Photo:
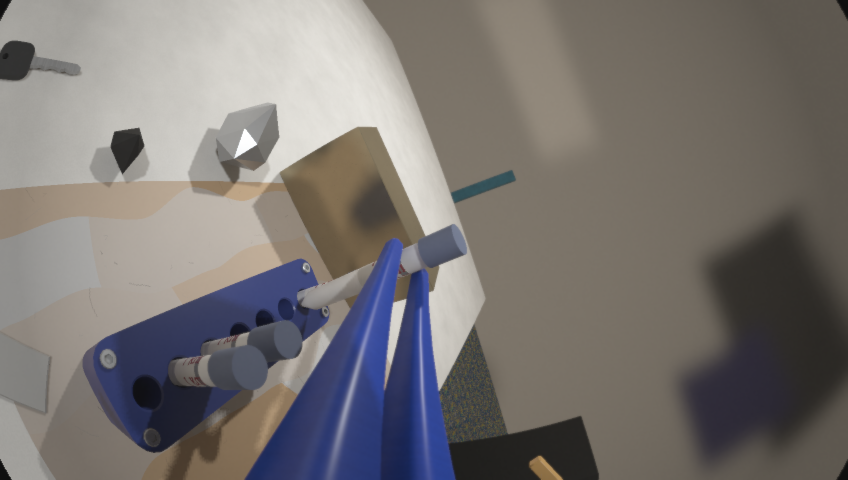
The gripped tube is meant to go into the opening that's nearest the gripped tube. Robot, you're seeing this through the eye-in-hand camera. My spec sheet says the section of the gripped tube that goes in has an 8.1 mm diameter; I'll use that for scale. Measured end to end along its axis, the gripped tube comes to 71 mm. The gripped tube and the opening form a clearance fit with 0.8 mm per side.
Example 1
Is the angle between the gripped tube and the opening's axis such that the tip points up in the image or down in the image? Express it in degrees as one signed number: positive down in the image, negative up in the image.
3
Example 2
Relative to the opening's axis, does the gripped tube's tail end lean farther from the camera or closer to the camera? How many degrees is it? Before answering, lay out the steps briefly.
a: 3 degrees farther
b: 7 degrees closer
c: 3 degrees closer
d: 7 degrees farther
If it were straight, the gripped tube would be seen about 48° from end-on
It's seen about 41° from end-on
Its tail end leans 48 - 41 = 7° closer to the camera, so its tip points farther from the camera
Final answer: b
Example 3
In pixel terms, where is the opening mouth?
[286, 309]
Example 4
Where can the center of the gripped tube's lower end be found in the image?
[303, 304]
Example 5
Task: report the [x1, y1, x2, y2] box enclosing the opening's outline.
[278, 298, 294, 320]
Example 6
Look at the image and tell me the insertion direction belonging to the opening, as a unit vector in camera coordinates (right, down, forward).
[-0.91, 0.32, 0.27]
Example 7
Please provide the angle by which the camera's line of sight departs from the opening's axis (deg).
45
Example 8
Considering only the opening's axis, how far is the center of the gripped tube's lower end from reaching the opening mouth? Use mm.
10.3 mm
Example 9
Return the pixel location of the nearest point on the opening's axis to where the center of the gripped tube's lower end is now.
[303, 304]
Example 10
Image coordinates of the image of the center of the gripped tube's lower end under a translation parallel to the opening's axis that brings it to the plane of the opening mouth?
[287, 309]
